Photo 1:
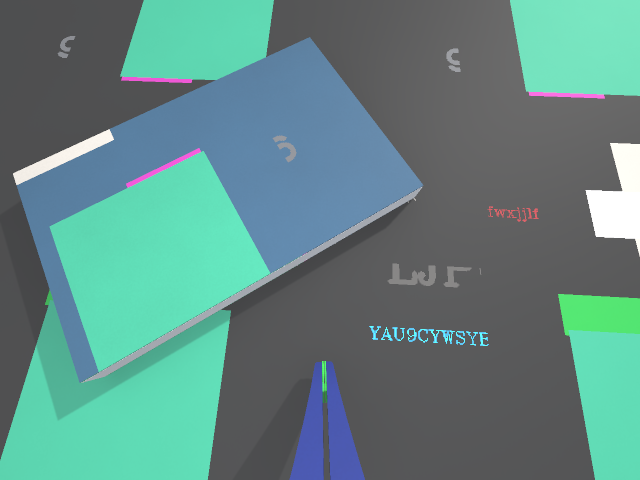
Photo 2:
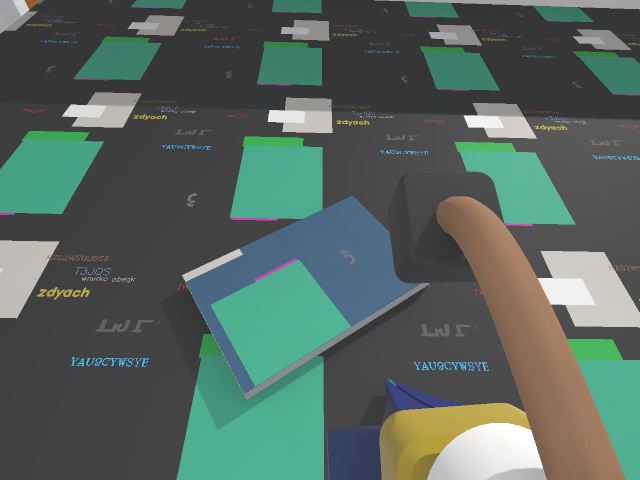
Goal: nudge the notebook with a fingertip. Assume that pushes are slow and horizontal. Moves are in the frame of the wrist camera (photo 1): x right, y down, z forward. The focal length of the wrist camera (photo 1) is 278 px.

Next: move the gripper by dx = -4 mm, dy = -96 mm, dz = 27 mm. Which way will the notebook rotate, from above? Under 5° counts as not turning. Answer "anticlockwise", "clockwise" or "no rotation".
anticlockwise
